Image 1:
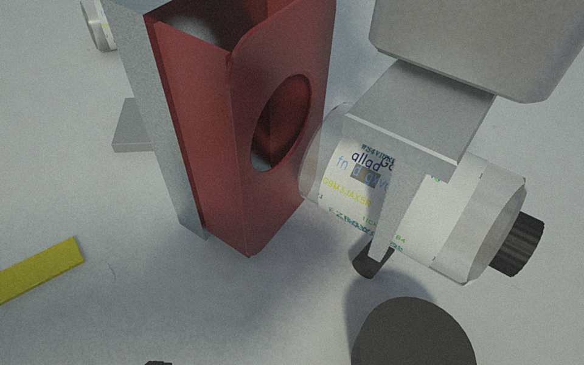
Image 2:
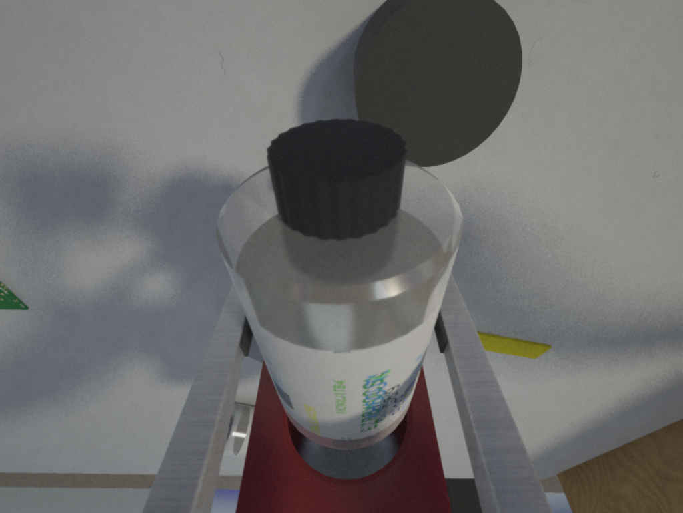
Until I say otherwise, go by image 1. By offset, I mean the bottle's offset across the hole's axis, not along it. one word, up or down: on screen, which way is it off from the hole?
down
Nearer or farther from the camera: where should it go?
nearer
